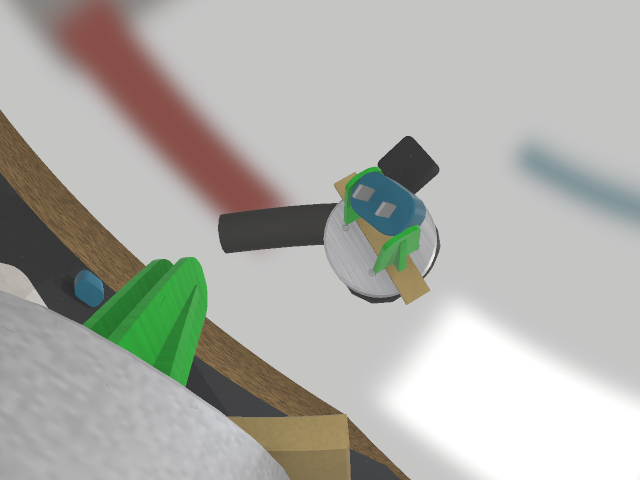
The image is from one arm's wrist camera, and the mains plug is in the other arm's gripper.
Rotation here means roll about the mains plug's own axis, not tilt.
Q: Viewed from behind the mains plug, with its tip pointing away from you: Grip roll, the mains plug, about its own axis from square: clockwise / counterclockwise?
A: Clockwise

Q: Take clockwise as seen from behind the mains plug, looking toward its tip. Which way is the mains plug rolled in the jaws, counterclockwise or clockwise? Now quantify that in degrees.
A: 18.8° clockwise
